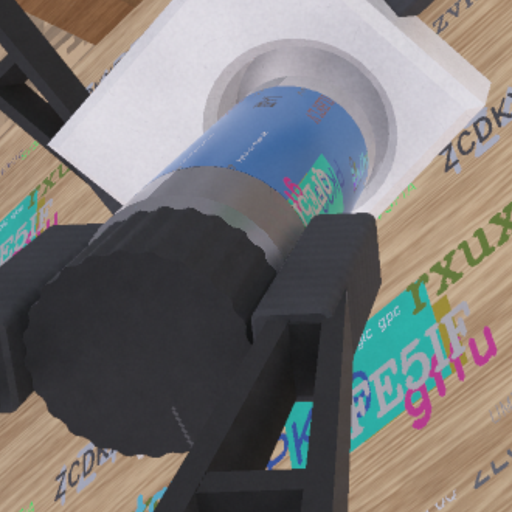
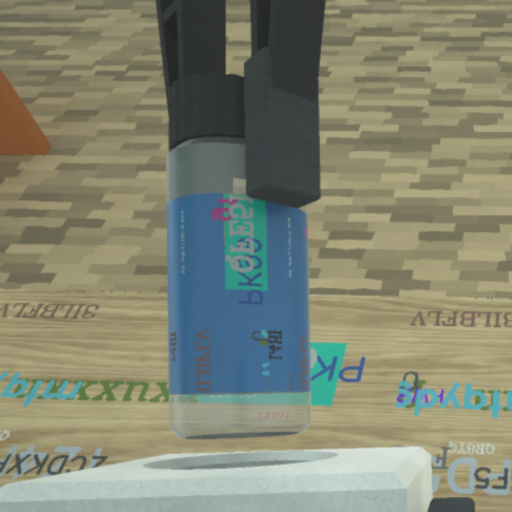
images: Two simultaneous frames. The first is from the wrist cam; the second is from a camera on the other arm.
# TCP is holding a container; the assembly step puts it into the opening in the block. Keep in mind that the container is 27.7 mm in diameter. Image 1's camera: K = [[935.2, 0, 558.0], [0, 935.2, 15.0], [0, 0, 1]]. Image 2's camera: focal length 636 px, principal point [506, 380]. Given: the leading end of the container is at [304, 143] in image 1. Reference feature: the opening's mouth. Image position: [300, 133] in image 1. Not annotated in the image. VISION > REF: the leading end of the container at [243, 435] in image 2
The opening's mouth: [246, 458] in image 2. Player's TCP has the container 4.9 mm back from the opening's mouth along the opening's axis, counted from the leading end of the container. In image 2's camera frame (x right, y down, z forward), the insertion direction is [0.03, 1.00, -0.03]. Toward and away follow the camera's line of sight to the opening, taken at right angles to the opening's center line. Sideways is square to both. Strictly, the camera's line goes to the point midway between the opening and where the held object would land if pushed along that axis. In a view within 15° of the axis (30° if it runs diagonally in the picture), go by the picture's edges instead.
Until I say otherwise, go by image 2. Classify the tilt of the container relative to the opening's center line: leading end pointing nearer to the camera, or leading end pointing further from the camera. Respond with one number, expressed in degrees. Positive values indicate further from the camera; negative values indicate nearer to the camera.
0
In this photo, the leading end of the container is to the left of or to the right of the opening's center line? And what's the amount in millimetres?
1 mm left
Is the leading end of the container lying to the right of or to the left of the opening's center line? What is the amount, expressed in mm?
1 mm left
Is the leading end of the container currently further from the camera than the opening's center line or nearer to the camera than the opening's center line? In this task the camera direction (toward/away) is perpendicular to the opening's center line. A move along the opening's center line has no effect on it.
Further
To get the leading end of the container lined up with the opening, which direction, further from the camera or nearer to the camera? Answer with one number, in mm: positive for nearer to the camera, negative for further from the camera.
2
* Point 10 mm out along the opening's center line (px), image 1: [285, 151]
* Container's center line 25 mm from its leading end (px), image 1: [263, 196]
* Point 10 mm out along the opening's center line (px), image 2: [245, 411]
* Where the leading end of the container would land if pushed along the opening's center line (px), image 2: [243, 458]
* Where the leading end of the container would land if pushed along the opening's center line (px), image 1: [310, 134]
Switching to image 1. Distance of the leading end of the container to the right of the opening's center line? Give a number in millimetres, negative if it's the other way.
2
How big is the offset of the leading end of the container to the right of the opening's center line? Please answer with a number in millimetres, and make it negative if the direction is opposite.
2
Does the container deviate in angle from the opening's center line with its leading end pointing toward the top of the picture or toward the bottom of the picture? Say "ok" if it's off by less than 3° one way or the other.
ok
